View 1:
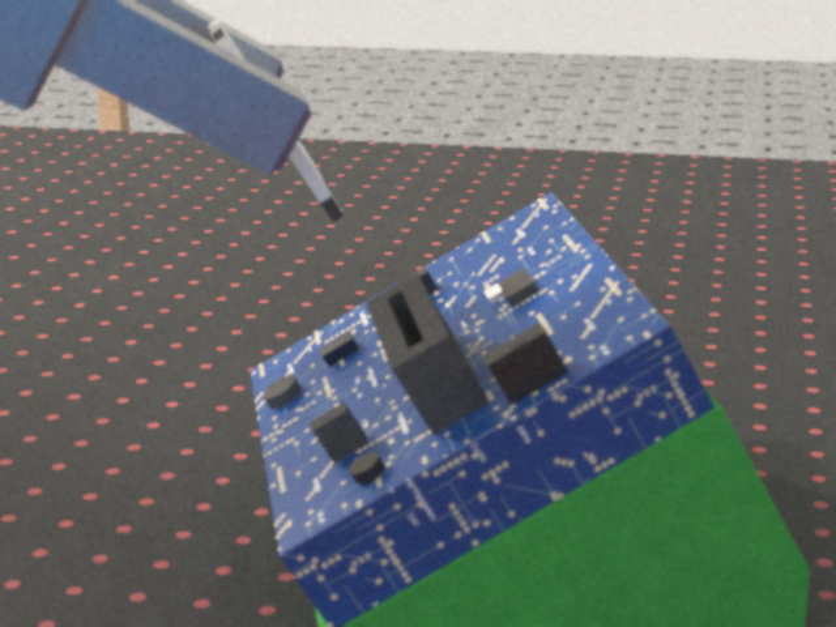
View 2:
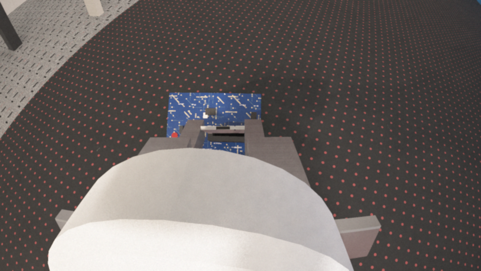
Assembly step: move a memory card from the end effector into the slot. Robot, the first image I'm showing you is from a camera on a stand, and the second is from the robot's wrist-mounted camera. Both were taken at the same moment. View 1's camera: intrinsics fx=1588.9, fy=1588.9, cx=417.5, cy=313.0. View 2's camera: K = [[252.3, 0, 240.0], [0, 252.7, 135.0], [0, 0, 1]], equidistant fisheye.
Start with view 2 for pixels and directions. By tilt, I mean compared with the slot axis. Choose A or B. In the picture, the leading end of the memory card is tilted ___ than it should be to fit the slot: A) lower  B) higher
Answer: B
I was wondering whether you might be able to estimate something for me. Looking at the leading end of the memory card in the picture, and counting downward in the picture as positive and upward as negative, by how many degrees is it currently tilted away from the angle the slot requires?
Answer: -2°
